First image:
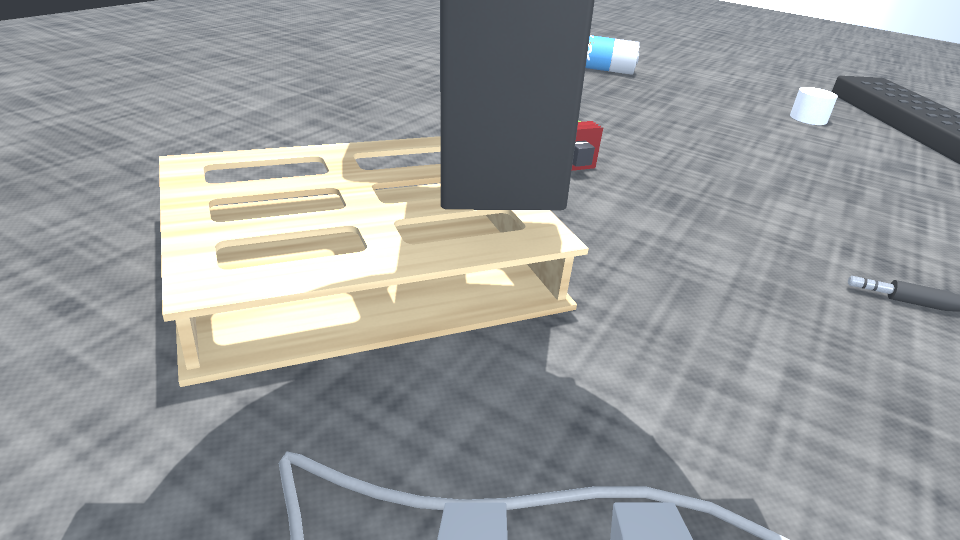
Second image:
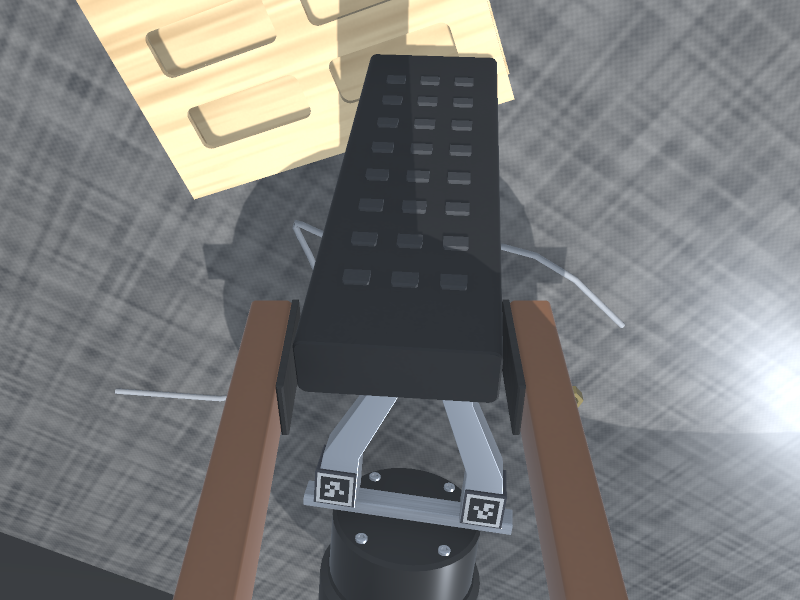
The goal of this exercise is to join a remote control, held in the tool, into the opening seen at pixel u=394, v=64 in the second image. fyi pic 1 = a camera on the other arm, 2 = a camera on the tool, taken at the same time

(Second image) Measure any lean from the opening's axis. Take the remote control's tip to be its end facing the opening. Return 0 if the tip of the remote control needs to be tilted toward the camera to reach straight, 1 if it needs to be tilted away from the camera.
1
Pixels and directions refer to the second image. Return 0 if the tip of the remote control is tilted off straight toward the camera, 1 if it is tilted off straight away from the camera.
0
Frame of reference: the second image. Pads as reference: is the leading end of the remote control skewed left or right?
right
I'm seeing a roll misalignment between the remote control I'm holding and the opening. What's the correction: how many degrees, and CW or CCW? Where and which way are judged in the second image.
20° CCW
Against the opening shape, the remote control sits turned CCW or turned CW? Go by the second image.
CW
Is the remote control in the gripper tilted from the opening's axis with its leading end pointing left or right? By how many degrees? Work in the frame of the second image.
3° right
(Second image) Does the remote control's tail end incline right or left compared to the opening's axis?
left
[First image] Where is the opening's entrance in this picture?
[460, 224]
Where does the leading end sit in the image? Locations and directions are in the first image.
[502, 199]
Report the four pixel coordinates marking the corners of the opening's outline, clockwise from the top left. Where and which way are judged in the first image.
[391, 220], [508, 206], [528, 228], [406, 245]
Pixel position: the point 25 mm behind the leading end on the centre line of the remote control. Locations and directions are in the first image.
[507, 118]
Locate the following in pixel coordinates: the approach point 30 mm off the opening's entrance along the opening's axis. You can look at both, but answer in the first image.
[467, 128]
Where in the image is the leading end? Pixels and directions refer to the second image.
[432, 76]
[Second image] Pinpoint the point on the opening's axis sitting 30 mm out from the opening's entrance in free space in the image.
[389, 106]
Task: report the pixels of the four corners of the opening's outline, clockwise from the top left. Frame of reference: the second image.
[325, 61], [447, 19], [462, 66], [344, 105]
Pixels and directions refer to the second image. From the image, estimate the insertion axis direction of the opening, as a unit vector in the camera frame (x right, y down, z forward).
[0.04, -0.62, 0.78]
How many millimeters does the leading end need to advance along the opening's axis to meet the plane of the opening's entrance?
9.2 mm
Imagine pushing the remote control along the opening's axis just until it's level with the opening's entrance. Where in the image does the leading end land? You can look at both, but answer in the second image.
[433, 64]
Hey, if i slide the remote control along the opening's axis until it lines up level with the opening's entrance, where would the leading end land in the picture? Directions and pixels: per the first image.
[499, 226]
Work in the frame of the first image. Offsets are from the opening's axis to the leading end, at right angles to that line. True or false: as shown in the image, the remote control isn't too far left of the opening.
True
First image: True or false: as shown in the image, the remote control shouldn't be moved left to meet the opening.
False
